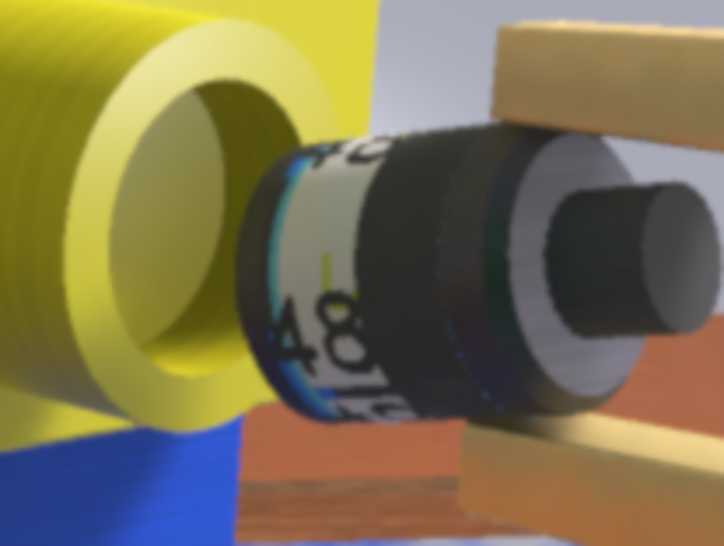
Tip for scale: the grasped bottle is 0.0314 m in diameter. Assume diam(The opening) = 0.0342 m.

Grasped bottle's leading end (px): [314, 284]
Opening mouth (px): [214, 227]
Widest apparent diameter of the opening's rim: 300 px
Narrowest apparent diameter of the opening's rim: 197 px
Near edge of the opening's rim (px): [113, 205]
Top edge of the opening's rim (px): [245, 80]
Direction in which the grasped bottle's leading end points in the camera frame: [-0.83, 0.05, 0.56]
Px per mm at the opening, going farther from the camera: 5.8
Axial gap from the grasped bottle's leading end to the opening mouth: 13.3 mm
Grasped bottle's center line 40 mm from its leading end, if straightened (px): [610, 348]
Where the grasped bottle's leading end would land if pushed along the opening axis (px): [225, 265]
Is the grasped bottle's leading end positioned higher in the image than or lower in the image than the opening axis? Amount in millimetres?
Lower, 3.9 mm
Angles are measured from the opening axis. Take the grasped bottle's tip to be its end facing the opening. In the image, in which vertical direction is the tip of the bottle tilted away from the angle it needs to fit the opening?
Down
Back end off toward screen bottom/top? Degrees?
Toward screen top, 13°
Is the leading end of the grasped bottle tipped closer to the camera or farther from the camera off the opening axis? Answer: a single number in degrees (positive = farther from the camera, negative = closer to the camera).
2
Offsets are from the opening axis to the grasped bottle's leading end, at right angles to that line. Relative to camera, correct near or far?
Near
